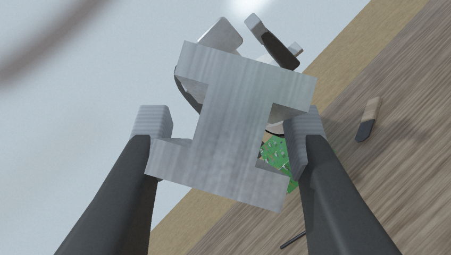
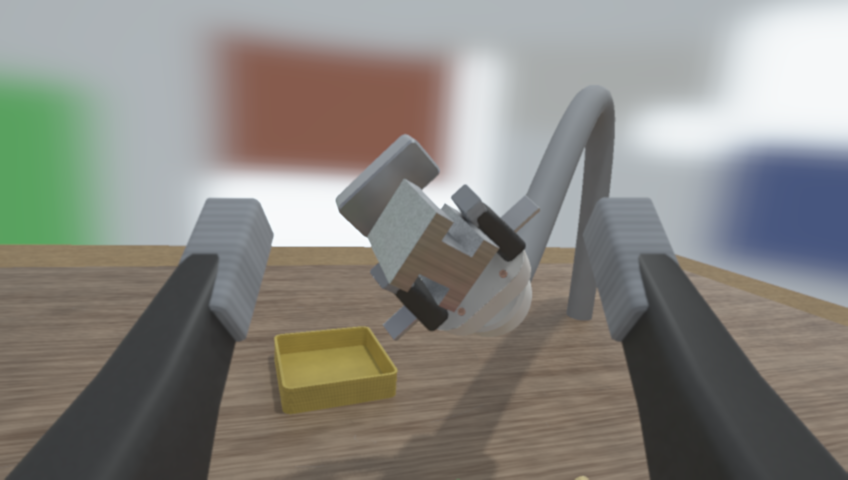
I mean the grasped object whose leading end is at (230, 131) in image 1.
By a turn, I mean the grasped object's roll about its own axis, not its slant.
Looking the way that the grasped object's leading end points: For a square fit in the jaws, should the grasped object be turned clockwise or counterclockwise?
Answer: Counterclockwise
